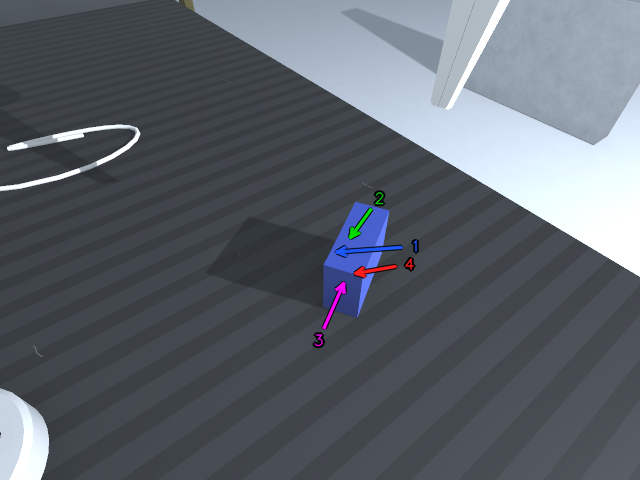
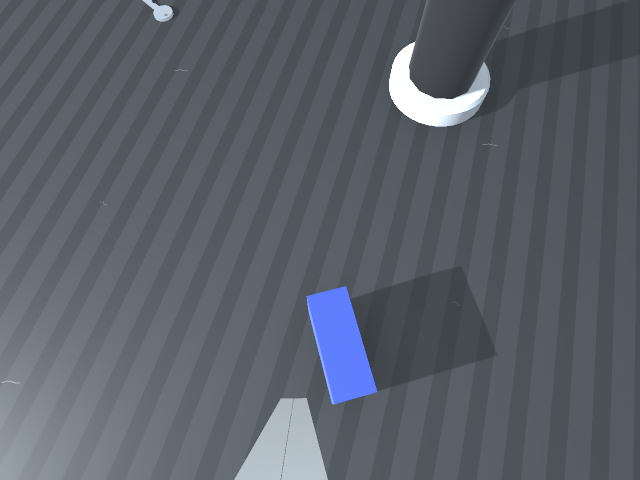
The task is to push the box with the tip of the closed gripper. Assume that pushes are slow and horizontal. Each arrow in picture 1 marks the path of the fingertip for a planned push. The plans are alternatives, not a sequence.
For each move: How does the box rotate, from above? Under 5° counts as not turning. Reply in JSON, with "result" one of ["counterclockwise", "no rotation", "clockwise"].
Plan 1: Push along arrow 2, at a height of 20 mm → {"result": "counterclockwise"}
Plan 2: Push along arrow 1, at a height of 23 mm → {"result": "counterclockwise"}
